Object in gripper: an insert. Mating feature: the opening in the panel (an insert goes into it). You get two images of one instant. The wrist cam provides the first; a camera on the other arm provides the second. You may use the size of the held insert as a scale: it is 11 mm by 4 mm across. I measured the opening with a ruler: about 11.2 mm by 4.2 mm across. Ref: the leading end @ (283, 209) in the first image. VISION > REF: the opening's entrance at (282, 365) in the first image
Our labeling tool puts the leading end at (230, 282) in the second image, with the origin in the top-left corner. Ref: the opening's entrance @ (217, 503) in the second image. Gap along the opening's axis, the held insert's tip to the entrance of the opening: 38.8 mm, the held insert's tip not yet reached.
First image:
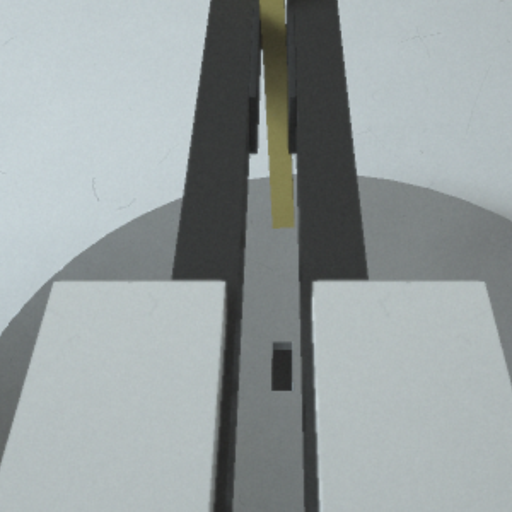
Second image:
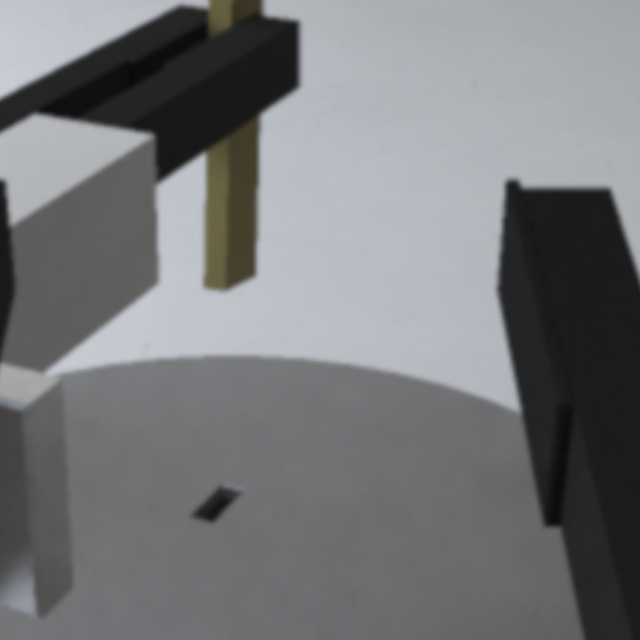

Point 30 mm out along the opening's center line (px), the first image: (282, 262)
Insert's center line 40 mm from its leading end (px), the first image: (273, 13)
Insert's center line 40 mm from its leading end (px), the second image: (235, 37)
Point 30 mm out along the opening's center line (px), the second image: (216, 342)
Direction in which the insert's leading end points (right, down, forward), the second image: [-0.03, 0.97, 0.23]
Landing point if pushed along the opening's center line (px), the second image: (231, 489)
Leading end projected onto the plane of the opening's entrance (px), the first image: (283, 345)

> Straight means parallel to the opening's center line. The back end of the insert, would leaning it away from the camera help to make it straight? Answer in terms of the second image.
No

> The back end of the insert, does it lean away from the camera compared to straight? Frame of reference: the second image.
Yes

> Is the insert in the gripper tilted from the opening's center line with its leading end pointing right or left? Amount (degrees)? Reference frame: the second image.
Left, 2°

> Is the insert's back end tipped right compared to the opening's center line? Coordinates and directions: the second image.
Yes

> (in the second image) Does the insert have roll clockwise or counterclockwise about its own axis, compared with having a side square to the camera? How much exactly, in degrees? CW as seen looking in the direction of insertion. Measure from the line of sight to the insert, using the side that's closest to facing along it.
Clockwise, 27°

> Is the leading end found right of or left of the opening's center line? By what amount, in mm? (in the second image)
Right, 2.4 mm

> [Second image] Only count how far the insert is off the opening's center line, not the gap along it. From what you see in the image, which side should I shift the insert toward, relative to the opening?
The left

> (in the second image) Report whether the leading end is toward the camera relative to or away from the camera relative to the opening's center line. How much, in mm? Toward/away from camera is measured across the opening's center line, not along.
Away, 4.2 mm

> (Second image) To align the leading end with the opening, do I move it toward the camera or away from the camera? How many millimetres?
Toward, 4.2 mm
